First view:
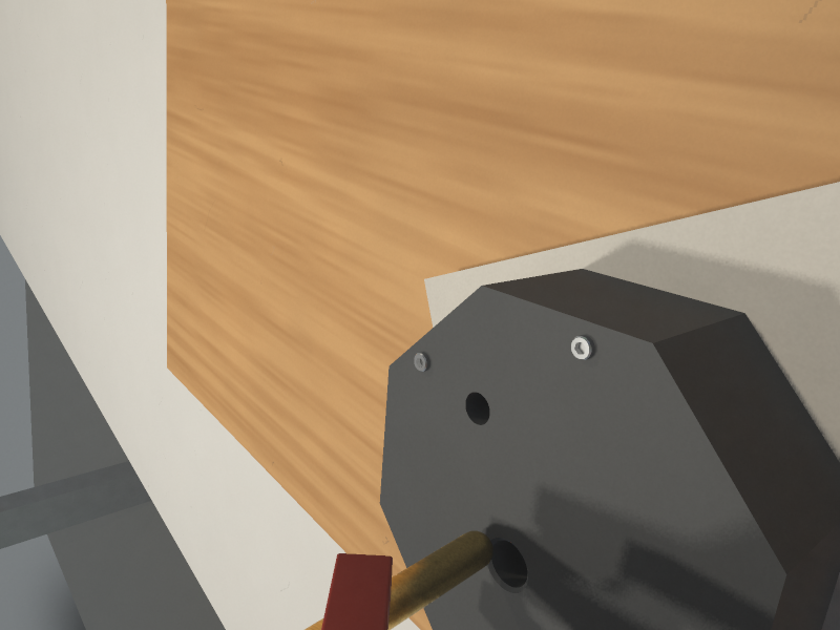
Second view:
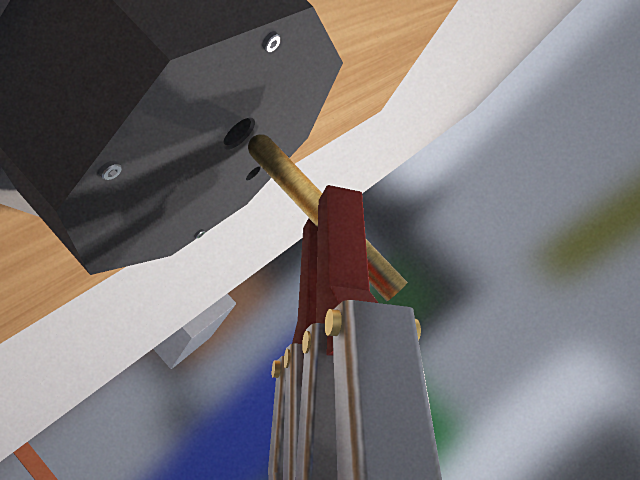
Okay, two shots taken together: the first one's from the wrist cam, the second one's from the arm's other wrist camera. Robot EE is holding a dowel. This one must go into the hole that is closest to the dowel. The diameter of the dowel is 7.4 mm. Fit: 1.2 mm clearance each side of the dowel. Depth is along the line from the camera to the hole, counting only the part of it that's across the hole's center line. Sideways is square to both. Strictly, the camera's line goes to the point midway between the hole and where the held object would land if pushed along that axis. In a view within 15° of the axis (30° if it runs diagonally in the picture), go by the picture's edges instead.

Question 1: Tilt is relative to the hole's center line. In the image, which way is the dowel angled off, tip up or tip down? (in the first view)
Tip up
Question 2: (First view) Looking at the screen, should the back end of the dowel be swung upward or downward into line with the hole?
upward
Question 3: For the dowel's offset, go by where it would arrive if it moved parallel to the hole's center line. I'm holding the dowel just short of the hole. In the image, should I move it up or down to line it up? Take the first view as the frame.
down
